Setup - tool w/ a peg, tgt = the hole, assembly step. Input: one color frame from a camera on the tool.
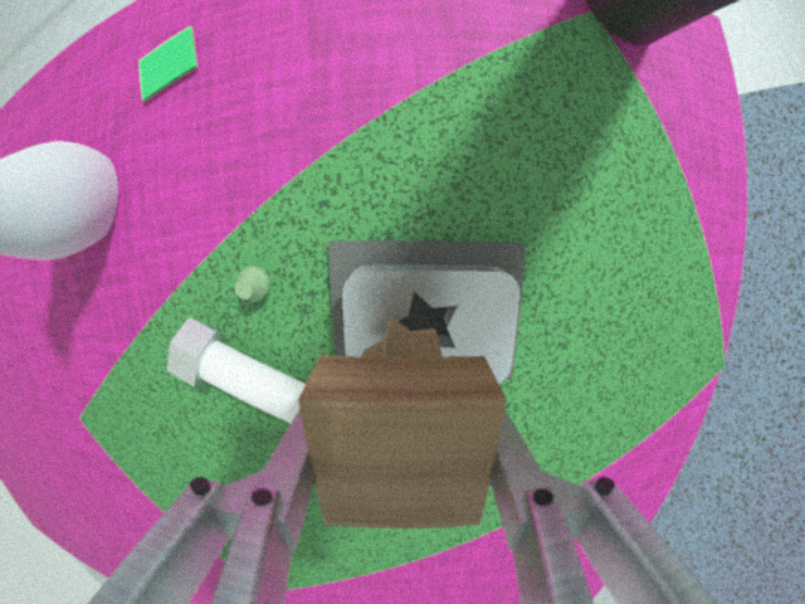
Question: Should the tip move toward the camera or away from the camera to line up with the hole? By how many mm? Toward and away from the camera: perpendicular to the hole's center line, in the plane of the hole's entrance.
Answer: toward, 5.4 mm
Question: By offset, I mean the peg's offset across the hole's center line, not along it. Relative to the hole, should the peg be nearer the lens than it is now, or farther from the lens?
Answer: Nearer
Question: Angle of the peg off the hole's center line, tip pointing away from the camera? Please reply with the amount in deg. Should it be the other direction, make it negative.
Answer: 0
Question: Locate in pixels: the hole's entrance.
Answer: x=425, y=327
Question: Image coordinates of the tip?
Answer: x=402, y=349
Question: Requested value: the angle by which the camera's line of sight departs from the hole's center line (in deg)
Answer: 21 deg
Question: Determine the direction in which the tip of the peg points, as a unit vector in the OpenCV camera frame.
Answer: [0.00, -0.27, 0.96]
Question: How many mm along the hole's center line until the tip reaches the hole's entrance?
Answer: 10.5 mm
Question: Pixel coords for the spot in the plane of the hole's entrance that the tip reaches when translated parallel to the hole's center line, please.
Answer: x=402, y=340
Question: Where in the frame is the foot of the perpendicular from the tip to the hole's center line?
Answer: x=427, y=335
